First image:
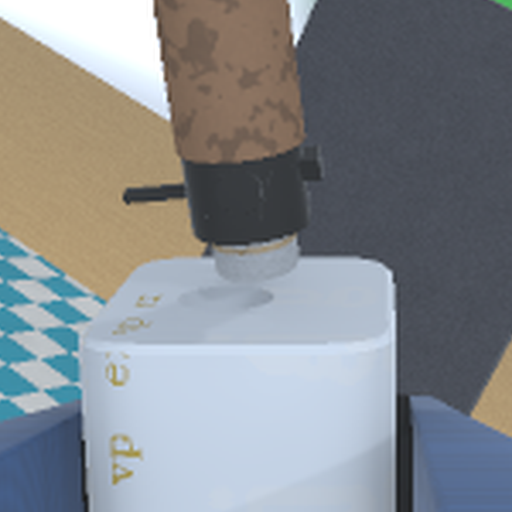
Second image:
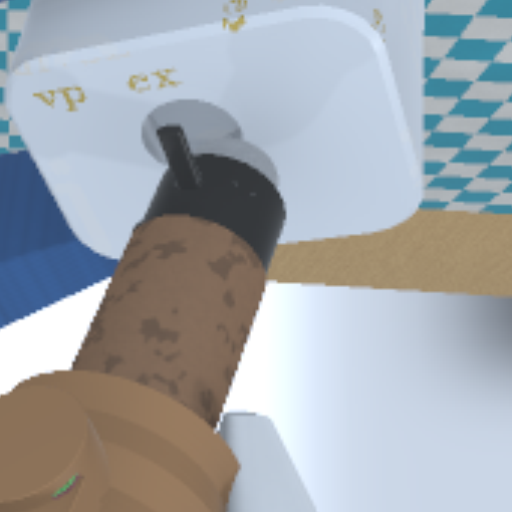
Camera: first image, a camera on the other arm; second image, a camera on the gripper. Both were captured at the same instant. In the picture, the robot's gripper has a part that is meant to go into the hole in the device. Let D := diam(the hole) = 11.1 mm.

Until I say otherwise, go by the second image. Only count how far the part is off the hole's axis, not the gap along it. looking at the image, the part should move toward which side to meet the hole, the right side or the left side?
the left side
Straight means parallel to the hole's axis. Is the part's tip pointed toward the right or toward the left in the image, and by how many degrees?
Toward the right, 10°
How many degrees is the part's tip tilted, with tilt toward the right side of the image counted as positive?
10°
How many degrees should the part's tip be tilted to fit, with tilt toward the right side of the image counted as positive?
-10°
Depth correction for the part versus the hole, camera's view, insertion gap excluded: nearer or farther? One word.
nearer
